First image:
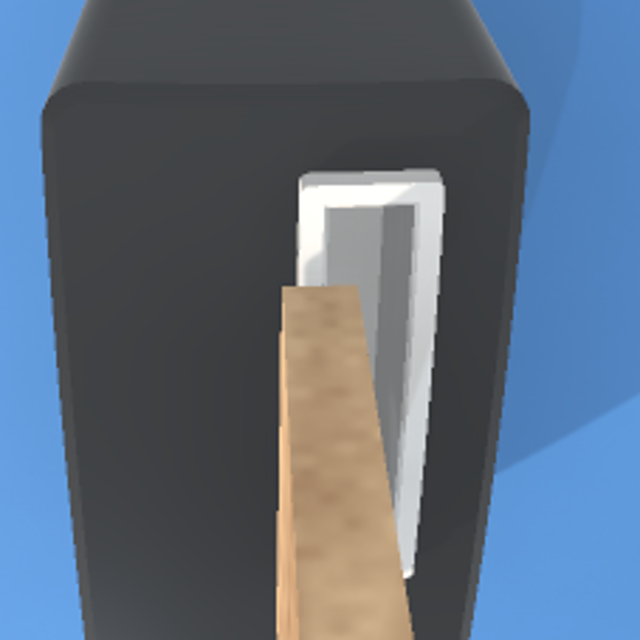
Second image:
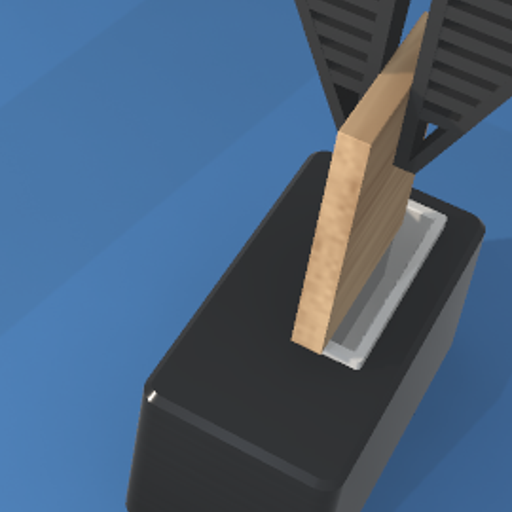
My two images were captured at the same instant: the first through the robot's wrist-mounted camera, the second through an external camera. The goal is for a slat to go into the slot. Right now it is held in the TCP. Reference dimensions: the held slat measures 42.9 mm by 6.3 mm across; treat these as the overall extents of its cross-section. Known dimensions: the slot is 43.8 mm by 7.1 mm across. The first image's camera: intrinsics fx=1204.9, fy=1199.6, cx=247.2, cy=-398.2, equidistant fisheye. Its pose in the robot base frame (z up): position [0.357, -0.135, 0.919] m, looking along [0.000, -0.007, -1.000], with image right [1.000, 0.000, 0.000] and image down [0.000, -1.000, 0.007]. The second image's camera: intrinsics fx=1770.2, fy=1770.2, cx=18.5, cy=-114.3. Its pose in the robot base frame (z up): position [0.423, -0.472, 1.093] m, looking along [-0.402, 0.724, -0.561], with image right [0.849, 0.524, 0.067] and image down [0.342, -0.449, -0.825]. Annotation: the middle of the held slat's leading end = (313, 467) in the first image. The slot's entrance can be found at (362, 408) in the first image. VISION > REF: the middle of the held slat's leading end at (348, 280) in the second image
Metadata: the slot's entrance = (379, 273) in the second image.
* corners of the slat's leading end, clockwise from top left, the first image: (281, 285), (357, 283), (339, 610), (276, 612)
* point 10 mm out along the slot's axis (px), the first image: (372, 478)
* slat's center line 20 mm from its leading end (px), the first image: (325, 621)
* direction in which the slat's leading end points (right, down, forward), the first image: [0.00, -0.01, 1.00]
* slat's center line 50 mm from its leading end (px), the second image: (394, 92)
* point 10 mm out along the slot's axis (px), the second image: (388, 238)
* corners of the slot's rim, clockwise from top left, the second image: (402, 204), (433, 218), (354, 350), (320, 333)
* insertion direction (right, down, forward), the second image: [-0.07, 0.83, 0.56]
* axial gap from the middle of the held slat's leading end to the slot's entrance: 1.1 mm
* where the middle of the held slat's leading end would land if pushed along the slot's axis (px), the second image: (347, 284)
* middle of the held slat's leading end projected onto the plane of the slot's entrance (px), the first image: (313, 460)
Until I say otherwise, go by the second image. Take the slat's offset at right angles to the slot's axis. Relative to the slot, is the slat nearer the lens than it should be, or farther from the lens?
Nearer
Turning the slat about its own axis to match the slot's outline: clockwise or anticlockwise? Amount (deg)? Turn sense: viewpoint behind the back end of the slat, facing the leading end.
0 degrees
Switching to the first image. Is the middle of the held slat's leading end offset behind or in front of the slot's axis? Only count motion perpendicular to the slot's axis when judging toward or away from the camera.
behind
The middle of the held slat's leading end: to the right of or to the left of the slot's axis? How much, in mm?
left, 4.9 mm
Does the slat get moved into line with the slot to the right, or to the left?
right
